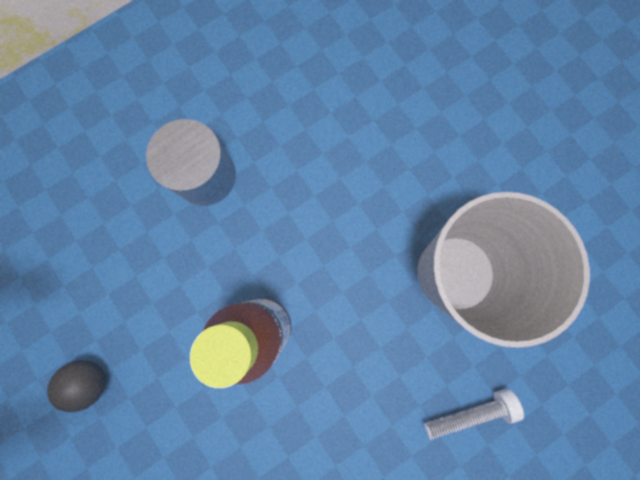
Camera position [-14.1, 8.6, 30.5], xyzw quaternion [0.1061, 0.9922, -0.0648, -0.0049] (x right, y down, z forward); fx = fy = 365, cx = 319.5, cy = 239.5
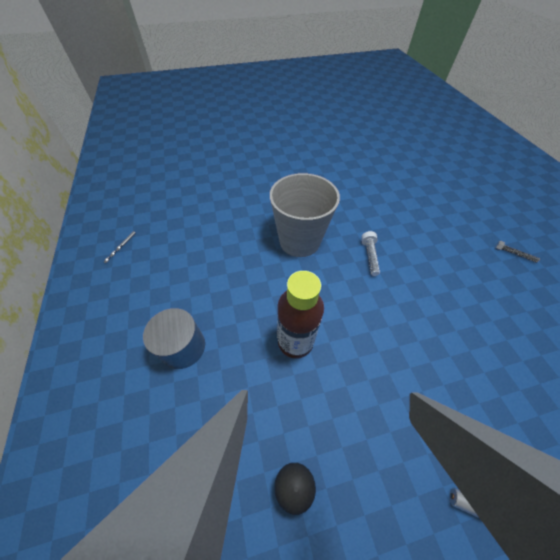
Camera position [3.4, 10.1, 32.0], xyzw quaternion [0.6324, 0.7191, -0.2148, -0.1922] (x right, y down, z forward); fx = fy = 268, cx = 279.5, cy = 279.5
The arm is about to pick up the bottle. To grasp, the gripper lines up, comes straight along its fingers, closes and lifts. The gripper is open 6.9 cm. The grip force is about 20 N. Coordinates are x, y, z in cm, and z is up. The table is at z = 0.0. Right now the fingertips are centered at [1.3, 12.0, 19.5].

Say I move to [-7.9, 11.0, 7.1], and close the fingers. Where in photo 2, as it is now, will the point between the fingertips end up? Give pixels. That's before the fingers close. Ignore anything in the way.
[302, 324]

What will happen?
It's held firmly, and lifts cleanly.

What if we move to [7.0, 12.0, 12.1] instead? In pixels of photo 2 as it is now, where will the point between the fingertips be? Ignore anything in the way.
[304, 541]

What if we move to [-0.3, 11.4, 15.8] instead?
[309, 384]
